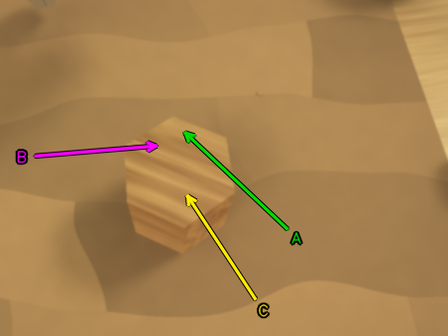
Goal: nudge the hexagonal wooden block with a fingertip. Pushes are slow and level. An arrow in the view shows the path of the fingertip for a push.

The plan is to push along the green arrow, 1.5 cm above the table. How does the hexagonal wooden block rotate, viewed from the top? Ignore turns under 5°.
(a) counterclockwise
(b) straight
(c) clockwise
a
